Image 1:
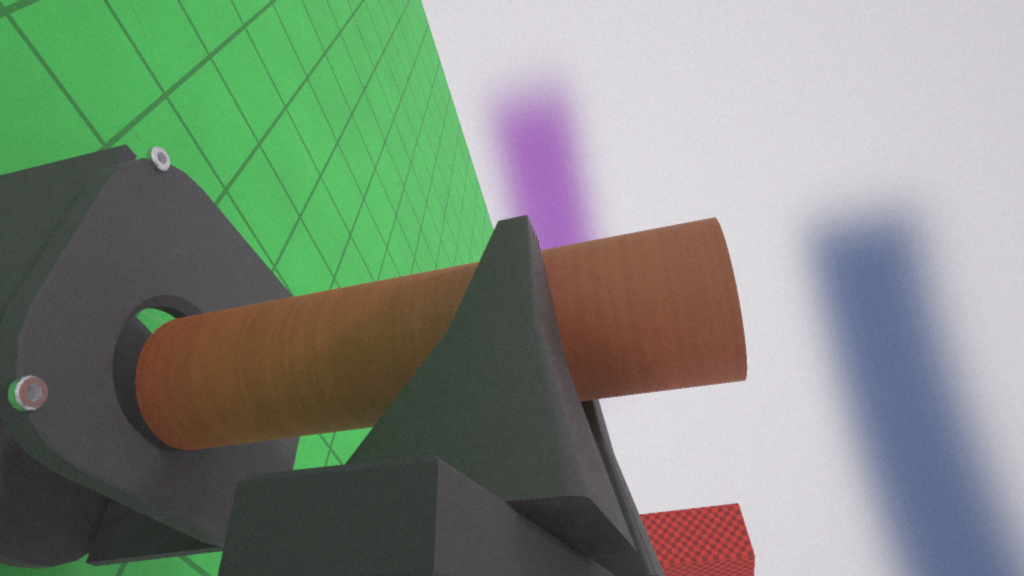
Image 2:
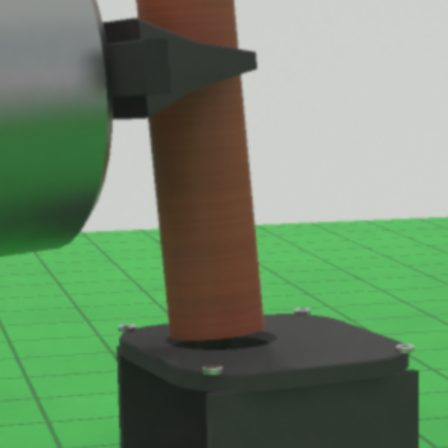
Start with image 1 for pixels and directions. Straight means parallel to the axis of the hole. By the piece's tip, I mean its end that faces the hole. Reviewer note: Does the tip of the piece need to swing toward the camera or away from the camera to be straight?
The tip needs to swing 4° toward the camera.

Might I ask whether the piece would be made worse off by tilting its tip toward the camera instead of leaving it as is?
No

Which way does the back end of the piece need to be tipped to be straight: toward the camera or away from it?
The back end needs to be tipped away from the camera.

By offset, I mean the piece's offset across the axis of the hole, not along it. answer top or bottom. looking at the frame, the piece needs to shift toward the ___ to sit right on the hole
top

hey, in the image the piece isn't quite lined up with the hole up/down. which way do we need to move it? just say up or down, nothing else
up

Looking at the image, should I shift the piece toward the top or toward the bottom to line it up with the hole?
Shift it toward the top of the image.
